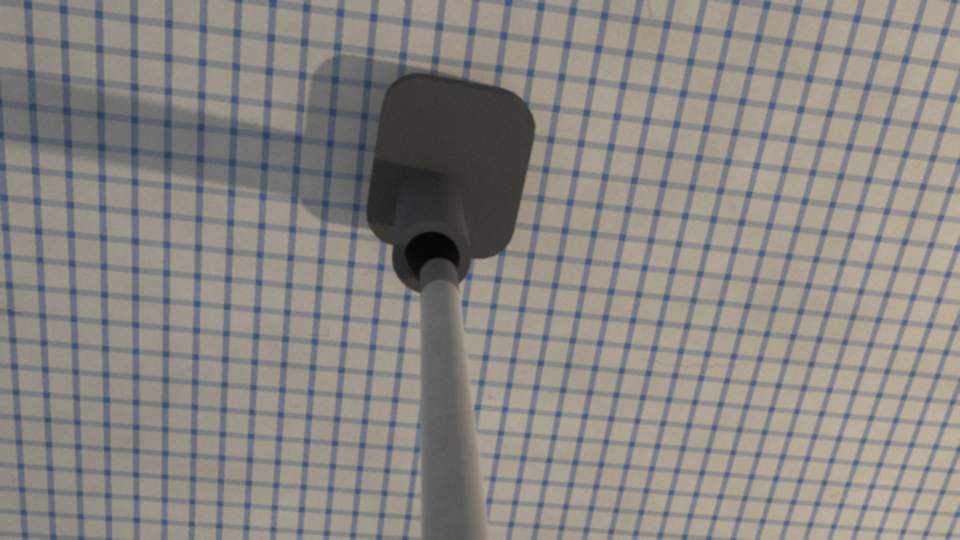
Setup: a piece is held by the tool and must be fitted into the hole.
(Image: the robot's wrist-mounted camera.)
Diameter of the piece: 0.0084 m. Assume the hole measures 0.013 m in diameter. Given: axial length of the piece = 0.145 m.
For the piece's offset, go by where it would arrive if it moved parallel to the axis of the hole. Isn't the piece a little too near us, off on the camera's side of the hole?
No
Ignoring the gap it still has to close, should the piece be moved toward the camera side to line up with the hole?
Yes
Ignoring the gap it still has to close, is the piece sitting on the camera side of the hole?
No
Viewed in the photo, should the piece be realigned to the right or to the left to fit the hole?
Left
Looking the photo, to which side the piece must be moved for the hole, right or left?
Left
